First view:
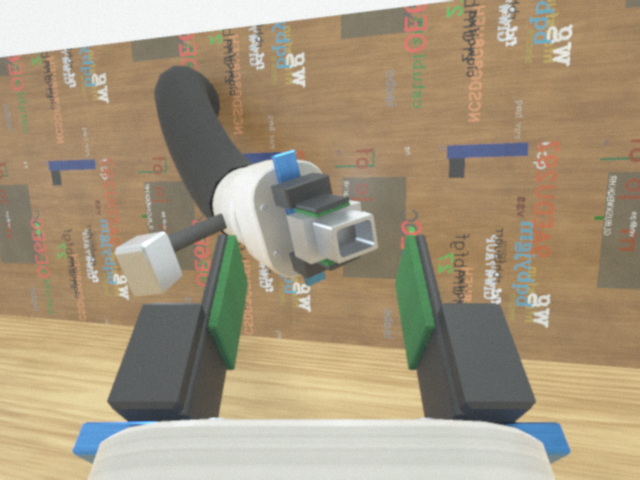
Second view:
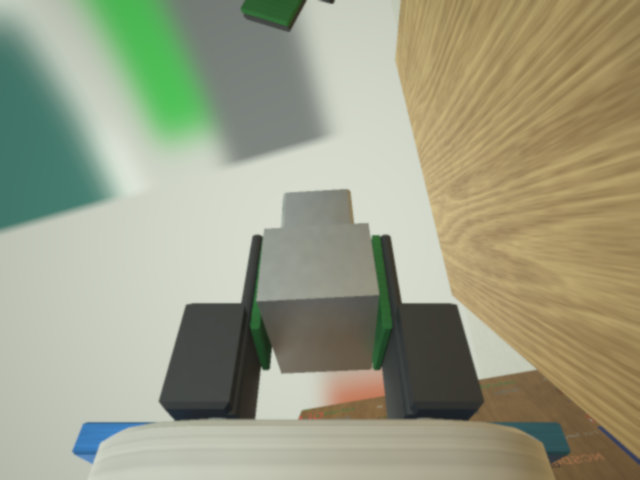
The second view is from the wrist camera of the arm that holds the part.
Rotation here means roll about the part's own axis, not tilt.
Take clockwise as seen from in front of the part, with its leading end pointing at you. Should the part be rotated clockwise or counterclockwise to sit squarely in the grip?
Counterclockwise
